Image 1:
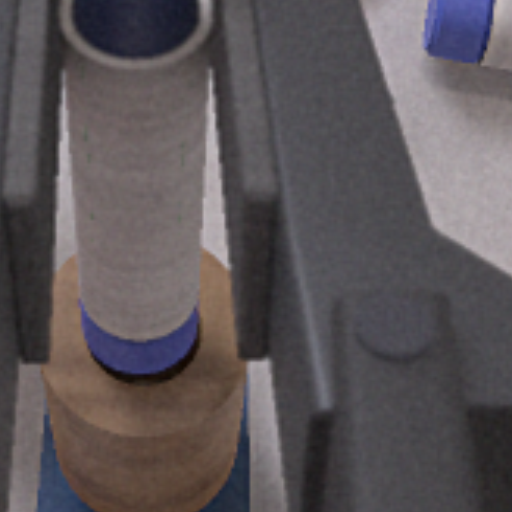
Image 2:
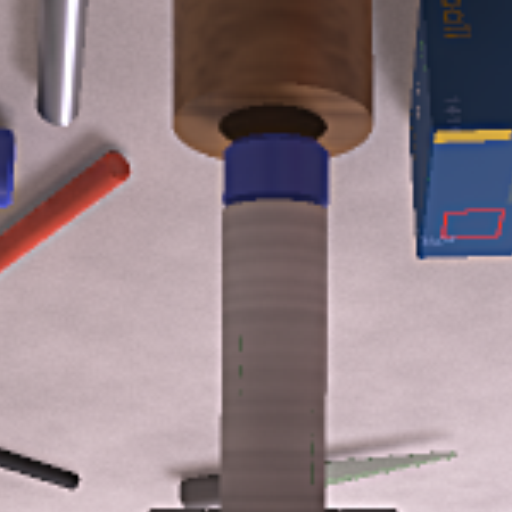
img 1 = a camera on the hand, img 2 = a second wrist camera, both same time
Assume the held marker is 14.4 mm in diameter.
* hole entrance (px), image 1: (143, 328)
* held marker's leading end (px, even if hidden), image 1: (139, 324)
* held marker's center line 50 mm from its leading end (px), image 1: (136, 58)
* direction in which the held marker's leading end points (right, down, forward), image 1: [0.03, 0.70, 0.72]
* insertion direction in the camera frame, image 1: [0.03, 0.60, 0.80]
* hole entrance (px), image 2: (272, 127)
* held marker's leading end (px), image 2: (276, 146)
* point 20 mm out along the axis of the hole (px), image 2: (272, 270)
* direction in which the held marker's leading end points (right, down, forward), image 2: [0.01, -1.00, -0.02]
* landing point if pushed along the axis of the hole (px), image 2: (276, 125)
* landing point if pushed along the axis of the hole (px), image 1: (139, 334)

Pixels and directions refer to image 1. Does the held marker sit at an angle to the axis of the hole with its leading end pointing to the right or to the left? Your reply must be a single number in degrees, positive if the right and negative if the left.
-1

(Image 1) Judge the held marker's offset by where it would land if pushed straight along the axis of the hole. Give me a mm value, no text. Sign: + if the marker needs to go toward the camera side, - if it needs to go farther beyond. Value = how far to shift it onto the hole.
-0.7

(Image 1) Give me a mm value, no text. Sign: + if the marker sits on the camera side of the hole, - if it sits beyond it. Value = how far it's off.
0.7

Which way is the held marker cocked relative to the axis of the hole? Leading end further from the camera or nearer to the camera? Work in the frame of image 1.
nearer

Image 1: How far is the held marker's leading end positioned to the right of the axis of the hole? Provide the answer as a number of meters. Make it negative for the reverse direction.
-0.0005

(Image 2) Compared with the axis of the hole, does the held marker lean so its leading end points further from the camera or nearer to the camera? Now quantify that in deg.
nearer, 7 deg

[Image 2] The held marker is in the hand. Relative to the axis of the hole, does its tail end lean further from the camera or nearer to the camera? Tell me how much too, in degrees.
further, 7 deg
